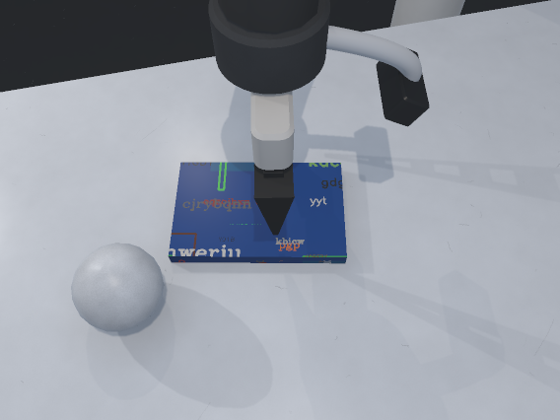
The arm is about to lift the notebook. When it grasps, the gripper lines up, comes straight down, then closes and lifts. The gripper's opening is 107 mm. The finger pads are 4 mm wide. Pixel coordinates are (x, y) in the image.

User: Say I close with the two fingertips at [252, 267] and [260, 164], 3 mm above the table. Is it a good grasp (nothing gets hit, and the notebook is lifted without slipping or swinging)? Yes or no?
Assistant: Yes
